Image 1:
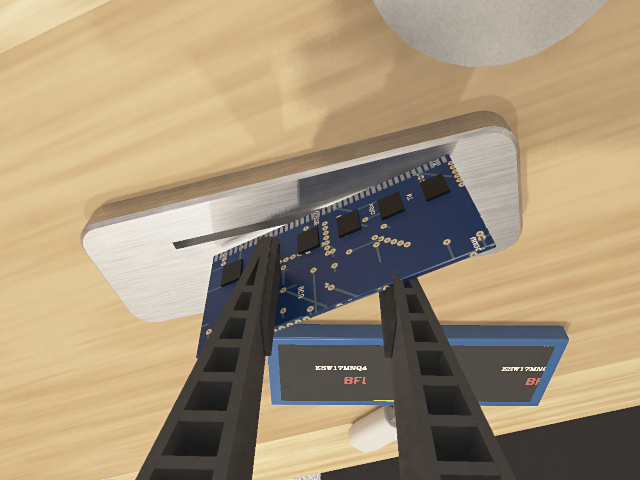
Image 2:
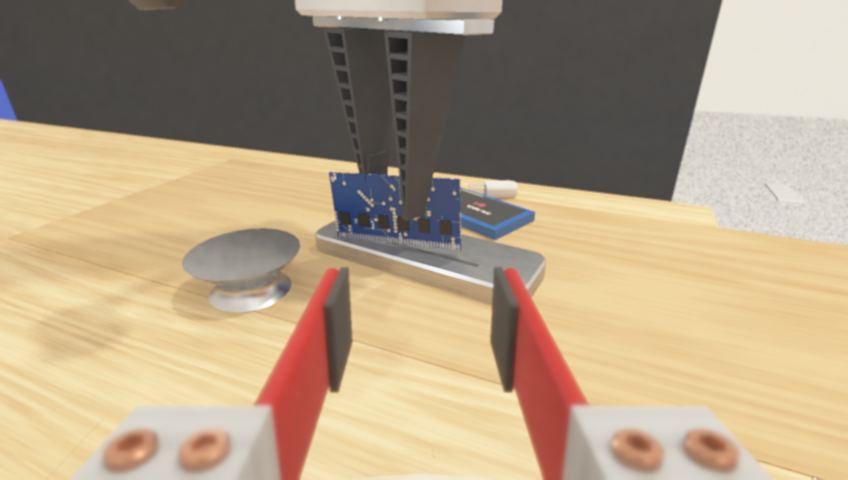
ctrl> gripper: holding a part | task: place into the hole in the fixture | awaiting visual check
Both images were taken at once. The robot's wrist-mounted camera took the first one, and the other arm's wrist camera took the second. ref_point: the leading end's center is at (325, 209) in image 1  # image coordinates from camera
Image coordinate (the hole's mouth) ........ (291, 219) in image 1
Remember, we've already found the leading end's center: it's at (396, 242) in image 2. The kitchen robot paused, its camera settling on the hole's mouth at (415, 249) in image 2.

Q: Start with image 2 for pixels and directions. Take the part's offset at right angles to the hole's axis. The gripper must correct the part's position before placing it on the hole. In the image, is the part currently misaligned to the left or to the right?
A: To the left

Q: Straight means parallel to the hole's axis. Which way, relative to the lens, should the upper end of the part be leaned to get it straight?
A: Toward the lens

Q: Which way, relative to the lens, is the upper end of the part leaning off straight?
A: Away from the lens

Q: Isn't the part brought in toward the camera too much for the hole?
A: No

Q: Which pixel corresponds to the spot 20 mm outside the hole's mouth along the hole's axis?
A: (414, 220)

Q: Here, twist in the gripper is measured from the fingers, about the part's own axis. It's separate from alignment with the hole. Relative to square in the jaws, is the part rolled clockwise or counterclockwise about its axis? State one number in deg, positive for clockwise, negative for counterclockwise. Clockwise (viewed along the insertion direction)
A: -26

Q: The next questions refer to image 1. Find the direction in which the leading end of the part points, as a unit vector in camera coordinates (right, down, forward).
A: [-0.05, -0.61, 0.79]

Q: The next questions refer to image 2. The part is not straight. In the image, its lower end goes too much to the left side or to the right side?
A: right

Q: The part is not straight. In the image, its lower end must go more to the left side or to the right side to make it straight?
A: left

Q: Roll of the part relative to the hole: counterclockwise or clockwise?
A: Counterclockwise

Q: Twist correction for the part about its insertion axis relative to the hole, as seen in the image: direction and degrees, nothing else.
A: clockwise 10°

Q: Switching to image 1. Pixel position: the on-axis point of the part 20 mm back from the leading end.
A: (329, 246)

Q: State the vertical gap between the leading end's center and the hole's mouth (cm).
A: 0.24

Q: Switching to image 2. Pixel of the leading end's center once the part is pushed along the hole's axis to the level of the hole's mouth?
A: (396, 246)

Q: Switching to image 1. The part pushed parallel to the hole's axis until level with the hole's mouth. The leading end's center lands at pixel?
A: (325, 205)

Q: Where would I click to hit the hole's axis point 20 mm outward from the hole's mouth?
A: (288, 256)
